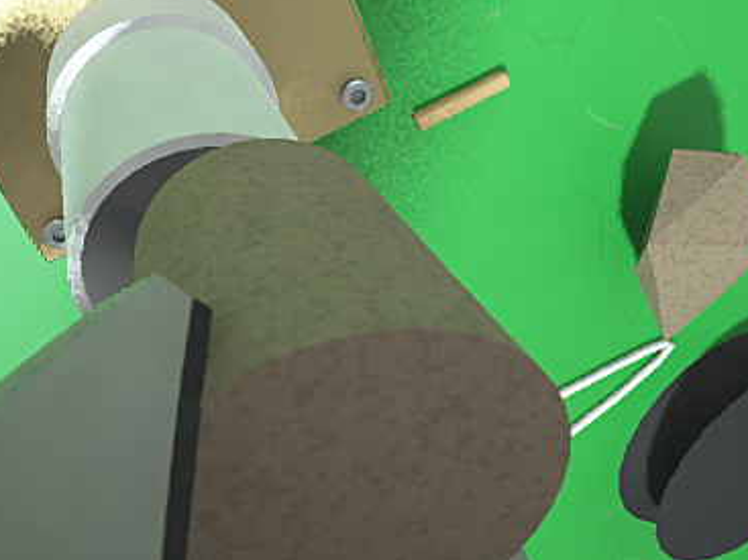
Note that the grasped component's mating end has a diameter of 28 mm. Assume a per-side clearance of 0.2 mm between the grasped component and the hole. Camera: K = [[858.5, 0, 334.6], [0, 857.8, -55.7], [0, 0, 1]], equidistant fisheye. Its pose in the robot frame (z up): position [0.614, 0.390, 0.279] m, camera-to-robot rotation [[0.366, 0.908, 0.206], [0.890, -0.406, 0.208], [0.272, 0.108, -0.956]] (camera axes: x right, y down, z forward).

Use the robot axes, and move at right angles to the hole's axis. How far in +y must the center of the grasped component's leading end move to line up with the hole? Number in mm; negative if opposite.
-5.8

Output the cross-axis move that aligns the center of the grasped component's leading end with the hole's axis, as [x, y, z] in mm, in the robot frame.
[2.8, -5.8, -0.3]

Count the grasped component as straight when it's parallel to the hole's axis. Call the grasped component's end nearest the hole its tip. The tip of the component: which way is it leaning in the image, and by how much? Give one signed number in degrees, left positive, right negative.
-2°

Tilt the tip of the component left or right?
Left

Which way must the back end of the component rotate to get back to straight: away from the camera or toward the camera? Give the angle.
Away from the camera, 5°

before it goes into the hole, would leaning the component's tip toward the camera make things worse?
no

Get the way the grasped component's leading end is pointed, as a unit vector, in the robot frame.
[-0.02, 0.03, -1.00]

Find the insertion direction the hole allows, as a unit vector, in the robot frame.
[-0.10, 0.00, -0.99]

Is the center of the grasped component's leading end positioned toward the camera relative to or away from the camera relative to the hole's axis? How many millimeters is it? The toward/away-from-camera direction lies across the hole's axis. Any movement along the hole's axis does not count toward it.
toward, 3.4 mm

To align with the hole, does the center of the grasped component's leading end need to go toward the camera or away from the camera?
away
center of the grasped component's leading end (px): x=264, y=257
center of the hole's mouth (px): x=209, y=261
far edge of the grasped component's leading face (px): x=301, y=352
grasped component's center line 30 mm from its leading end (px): x=339, y=446
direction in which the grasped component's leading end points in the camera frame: [-0.25, -0.14, 0.96]
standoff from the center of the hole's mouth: 7.9 mm
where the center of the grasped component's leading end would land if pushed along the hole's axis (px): x=247, y=219
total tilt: 5 deg
